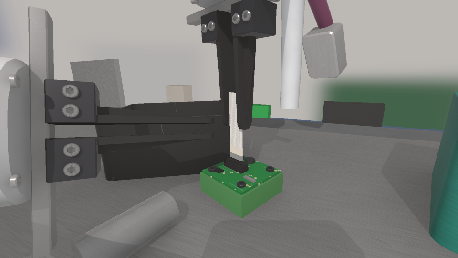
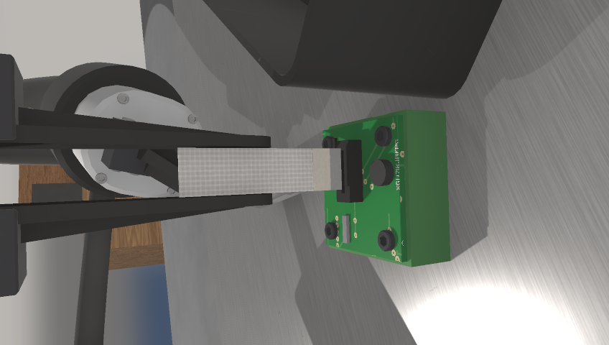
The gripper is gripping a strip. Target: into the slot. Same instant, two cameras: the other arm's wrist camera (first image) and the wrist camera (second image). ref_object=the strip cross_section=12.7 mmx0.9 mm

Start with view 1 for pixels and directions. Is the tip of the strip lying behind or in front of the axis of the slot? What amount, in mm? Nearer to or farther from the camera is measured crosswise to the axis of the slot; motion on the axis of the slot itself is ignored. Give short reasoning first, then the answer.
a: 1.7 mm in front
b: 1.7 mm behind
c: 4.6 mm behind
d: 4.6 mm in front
View 1: leading end at (236, 158), slot at (235, 161)
View 2: leading end at (340, 169), slot at (342, 171)
Let g be the gap along the axis, d the offset away from view 1's camera, and s the offset to the right in view 1
s ≈ 0.6 mm
In view 1 it looks 2.2 mm out along the axis: 0.91 g + 0.42 d = 2.2
In view 2 it looks 0.5 mm out along the axis: 0.84 g - 0.37 d - 0.4 s = 0.5
Solving: g = 1.6 mm, d = 1.7 mm
Final answer: b
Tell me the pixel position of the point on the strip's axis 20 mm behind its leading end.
(236, 133)
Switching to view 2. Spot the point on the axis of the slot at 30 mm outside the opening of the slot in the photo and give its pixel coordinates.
(253, 173)
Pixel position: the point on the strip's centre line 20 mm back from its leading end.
(282, 170)
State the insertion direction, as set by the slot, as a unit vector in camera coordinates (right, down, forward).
[0.88, -0.02, 0.47]
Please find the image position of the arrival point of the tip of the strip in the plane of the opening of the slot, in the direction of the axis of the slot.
(344, 169)
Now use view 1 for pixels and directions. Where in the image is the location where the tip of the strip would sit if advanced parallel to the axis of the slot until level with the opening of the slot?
(236, 160)
